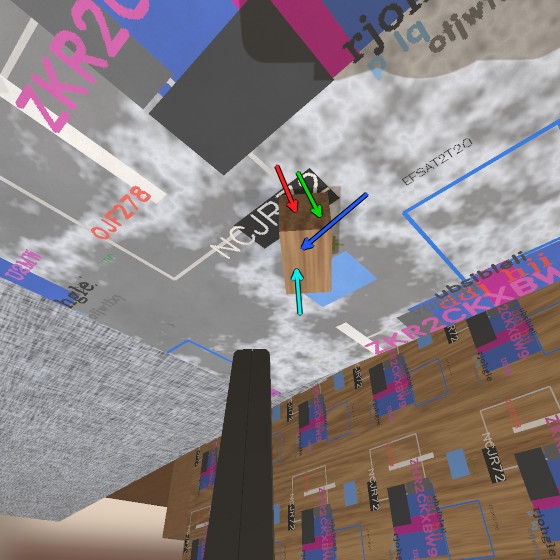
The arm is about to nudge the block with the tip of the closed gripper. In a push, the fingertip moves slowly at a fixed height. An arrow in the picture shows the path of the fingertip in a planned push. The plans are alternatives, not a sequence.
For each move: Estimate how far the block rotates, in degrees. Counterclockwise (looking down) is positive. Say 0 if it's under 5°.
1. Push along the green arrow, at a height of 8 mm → -12
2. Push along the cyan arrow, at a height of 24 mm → -6
